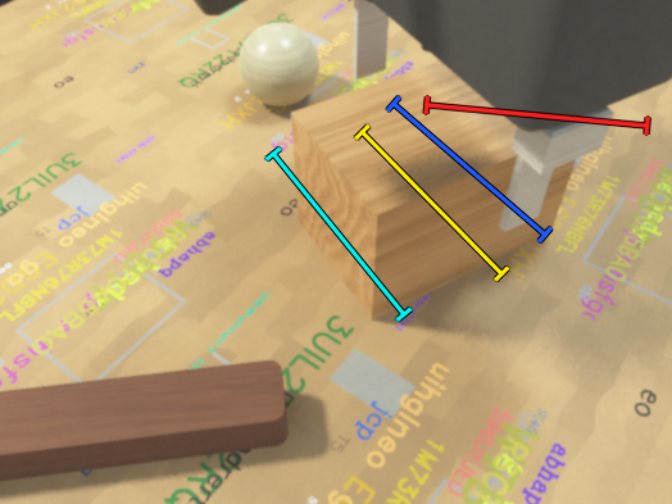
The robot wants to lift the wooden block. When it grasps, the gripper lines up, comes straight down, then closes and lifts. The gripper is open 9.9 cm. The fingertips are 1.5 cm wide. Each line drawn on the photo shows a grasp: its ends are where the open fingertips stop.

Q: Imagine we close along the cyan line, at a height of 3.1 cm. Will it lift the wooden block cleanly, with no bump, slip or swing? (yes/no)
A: yes
